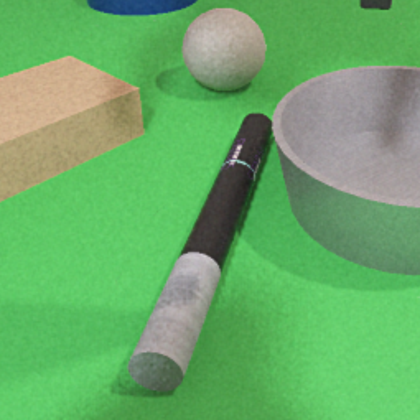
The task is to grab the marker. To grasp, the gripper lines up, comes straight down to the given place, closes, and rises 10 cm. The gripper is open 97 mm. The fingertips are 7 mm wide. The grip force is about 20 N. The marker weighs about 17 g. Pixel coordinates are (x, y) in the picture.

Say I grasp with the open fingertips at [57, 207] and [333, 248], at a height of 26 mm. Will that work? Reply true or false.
false
